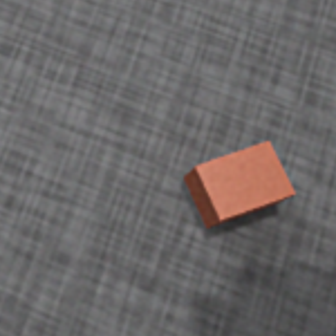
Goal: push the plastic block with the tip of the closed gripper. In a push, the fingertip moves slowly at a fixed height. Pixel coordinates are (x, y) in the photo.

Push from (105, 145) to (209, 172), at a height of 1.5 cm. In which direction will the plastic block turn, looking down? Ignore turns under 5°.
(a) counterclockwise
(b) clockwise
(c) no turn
c
